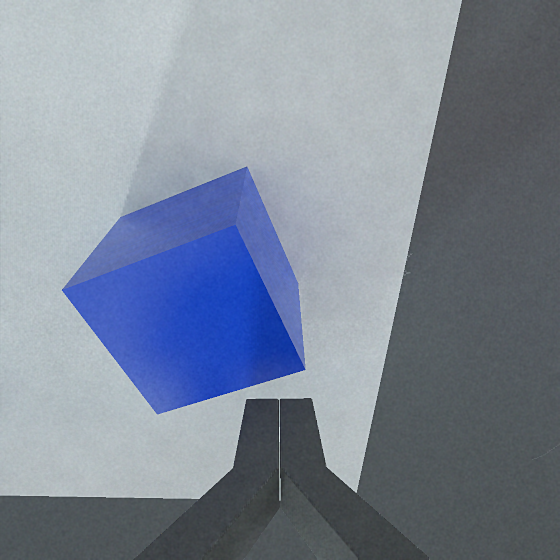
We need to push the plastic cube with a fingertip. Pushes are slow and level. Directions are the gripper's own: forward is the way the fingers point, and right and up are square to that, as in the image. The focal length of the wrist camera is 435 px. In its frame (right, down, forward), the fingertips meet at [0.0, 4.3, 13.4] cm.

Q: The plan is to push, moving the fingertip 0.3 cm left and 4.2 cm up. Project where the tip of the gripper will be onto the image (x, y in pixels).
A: [265, 307]

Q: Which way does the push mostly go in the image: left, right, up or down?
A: up

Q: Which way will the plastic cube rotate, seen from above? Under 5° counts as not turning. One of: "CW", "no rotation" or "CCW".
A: CCW
